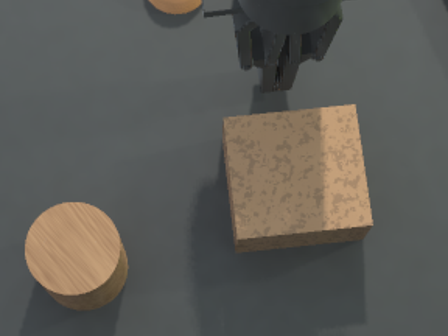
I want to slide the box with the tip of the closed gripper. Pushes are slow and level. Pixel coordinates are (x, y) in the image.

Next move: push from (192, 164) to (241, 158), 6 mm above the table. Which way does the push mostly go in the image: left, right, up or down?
right

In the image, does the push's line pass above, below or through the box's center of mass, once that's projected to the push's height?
Above it

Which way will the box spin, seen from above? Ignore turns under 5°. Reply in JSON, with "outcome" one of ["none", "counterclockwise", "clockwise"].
{"outcome": "clockwise"}
